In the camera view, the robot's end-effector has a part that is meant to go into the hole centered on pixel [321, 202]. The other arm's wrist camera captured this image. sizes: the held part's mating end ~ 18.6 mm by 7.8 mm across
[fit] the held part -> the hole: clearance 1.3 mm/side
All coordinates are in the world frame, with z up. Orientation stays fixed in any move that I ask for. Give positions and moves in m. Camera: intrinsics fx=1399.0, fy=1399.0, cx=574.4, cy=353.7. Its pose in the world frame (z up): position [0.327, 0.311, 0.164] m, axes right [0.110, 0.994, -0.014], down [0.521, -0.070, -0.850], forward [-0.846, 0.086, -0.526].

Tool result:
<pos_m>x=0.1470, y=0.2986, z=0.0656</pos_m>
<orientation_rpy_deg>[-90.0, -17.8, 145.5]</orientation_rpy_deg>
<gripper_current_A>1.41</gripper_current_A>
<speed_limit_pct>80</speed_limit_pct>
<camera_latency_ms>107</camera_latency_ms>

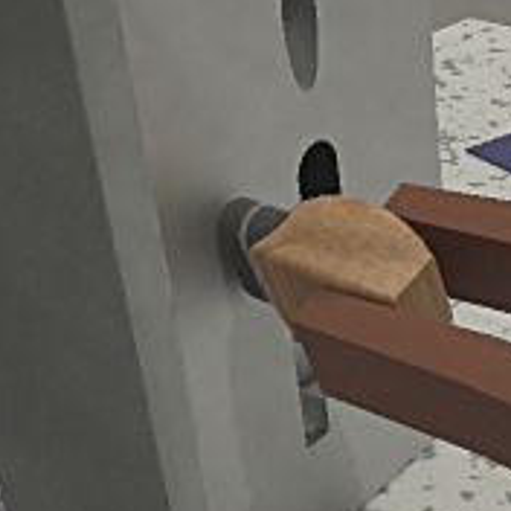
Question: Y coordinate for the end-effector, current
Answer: 0.2986 m
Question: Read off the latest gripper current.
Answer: 1.41 A
